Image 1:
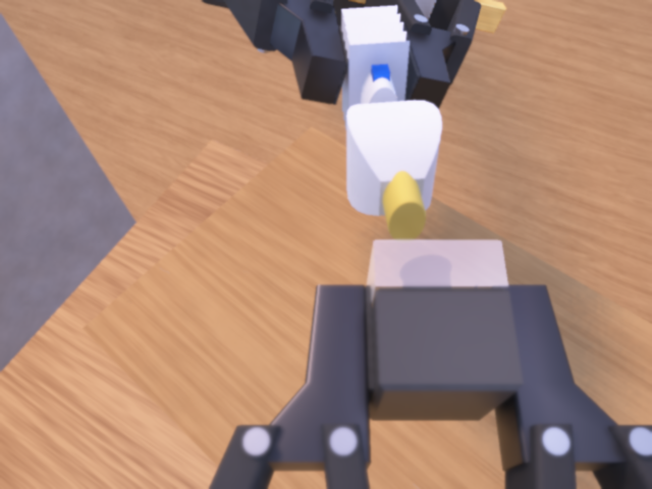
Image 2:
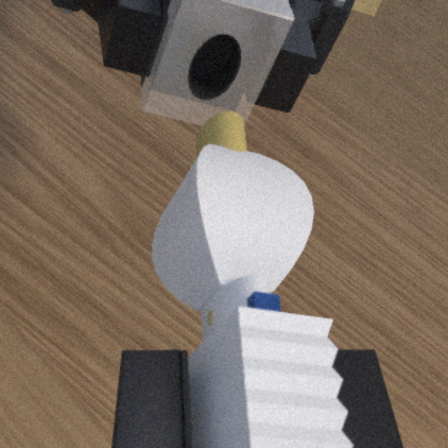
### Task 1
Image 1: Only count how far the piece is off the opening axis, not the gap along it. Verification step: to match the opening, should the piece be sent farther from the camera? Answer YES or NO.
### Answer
NO
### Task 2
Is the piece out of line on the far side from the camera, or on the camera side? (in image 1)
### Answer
On the far side from the camera, 5.8 mm.
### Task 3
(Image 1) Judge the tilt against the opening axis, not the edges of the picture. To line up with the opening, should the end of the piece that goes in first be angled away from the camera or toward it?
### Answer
away
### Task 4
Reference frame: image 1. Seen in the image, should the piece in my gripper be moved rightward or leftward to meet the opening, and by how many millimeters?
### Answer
Rightward, 3.2 mm
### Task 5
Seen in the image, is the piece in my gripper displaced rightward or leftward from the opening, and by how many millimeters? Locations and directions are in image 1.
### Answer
Leftward, 3.2 mm
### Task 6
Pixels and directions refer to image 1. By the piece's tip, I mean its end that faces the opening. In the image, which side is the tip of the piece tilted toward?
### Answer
Right
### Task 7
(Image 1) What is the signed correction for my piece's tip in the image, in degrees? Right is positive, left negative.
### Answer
-7°
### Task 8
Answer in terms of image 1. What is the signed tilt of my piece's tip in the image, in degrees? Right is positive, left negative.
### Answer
7°
